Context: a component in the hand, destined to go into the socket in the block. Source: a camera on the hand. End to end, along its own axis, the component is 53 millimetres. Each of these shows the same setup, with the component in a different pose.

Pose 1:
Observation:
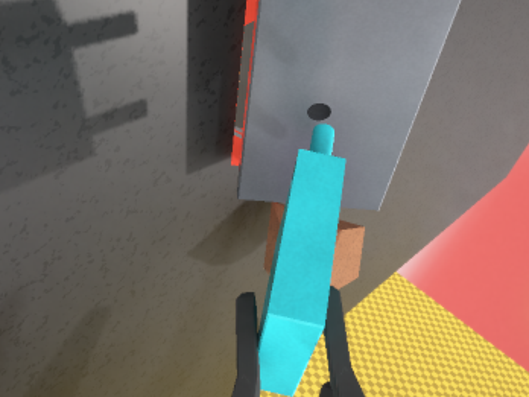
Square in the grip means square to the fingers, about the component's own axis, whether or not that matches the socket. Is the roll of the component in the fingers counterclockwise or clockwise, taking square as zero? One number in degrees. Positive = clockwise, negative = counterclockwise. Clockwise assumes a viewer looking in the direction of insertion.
11
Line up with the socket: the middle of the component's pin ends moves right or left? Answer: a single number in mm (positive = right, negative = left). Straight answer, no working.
-0.7
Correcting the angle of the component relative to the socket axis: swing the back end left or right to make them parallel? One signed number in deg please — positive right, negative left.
9
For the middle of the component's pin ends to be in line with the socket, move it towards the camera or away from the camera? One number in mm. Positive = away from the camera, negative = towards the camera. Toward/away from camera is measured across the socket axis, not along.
6.0
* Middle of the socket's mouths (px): (311, 143)
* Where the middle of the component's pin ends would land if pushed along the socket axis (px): (313, 127)
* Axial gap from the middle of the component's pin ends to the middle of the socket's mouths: 11.8 mm

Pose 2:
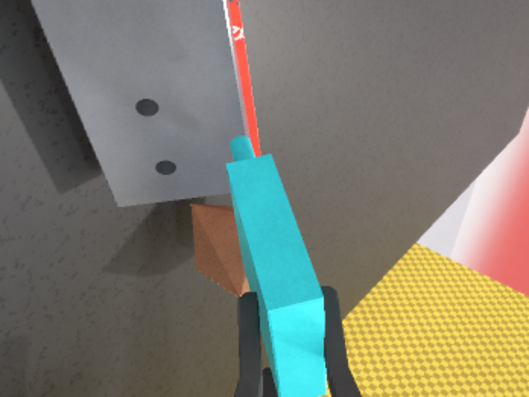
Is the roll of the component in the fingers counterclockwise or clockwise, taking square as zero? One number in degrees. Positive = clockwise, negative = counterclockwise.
0
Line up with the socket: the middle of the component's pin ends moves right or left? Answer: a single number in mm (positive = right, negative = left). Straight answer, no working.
-23.4
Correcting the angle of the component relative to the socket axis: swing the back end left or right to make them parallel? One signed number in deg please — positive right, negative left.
-8
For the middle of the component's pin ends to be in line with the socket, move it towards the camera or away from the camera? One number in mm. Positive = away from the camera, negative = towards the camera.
4.1
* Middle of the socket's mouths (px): (156, 139)
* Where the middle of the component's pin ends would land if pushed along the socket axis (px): (240, 127)
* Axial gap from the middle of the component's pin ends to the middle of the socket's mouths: 18.5 mm
